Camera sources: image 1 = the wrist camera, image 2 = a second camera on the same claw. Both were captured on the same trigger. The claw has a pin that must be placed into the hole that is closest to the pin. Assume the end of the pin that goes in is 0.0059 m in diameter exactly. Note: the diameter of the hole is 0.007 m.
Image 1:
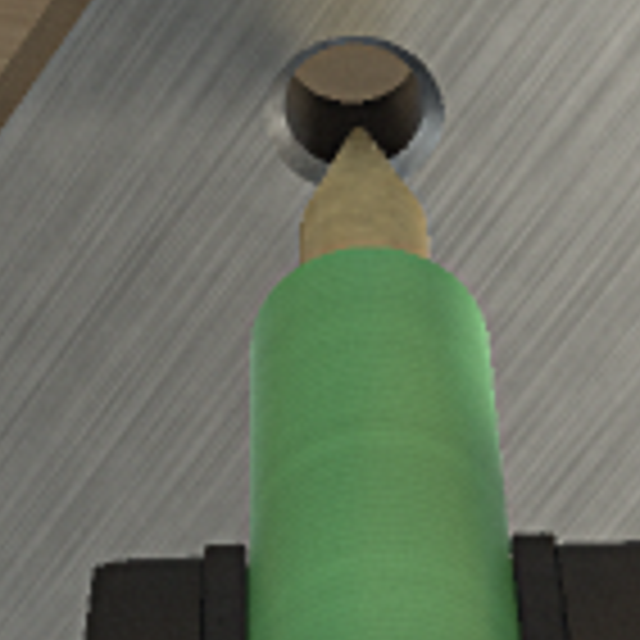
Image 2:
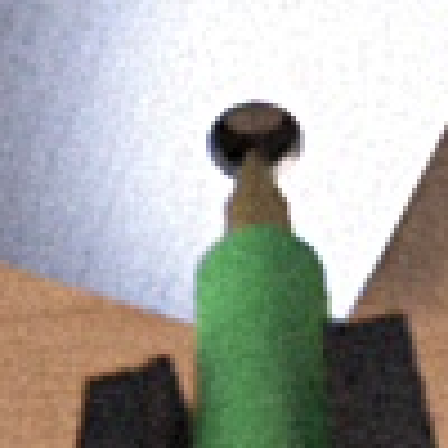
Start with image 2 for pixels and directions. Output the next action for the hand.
It's lined up and straight, so guide it straight in.
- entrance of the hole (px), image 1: (354, 115)
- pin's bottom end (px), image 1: (358, 135)
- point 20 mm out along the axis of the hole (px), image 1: (363, 337)
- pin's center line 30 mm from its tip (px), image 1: (376, 499)
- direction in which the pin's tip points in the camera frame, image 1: [0.03, -0.36, 0.93]
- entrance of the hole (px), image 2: (255, 142)
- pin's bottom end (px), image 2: (254, 154)
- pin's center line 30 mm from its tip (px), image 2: (264, 366)
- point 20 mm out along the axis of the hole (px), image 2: (263, 273)
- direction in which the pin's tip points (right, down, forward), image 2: [0.03, -0.36, 0.93]
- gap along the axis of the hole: 2.0 mm
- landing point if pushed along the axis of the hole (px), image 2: (253, 142)
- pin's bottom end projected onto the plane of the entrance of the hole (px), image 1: (357, 115)
